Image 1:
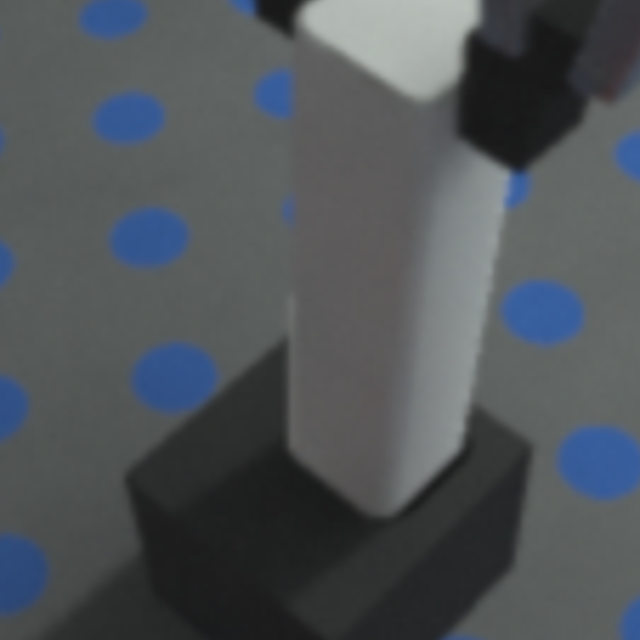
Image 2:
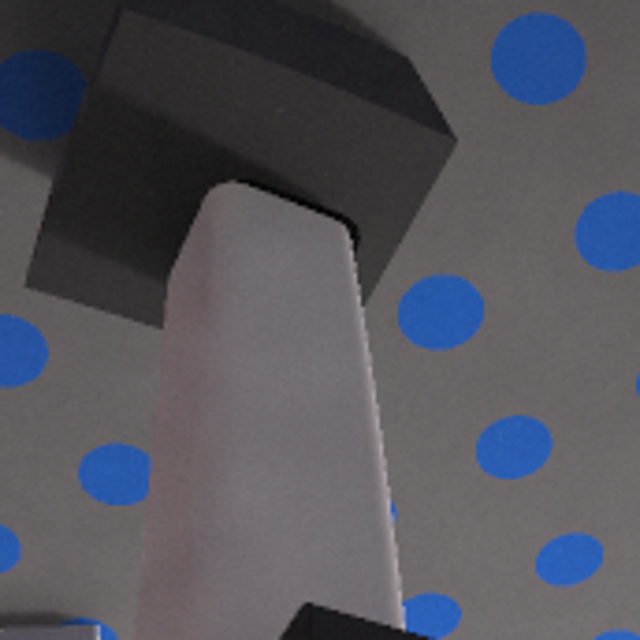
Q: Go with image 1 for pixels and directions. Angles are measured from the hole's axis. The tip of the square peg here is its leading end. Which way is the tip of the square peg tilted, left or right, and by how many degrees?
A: Left, 2 degrees
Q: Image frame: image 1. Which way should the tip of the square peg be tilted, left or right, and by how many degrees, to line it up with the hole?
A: Right, 2 degrees
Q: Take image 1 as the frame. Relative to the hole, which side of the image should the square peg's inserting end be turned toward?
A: Right
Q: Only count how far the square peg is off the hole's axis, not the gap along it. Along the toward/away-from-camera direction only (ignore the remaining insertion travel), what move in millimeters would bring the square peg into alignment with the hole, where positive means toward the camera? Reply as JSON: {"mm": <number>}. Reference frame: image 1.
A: {"mm": -1.8}
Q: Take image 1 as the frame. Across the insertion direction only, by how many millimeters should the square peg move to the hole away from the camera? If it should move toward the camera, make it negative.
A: +1.8 mm
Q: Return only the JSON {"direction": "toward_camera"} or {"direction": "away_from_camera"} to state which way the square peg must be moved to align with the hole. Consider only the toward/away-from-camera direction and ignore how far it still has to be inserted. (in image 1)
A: {"direction": "away_from_camera"}
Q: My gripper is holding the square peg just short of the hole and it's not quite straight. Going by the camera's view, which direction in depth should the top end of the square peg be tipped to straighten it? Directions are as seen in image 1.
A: Away from the camera
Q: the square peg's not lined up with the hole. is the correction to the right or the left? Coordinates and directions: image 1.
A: to the right
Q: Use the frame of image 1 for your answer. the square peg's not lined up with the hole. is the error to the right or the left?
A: to the left
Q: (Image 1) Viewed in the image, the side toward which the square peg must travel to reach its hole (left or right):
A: Right
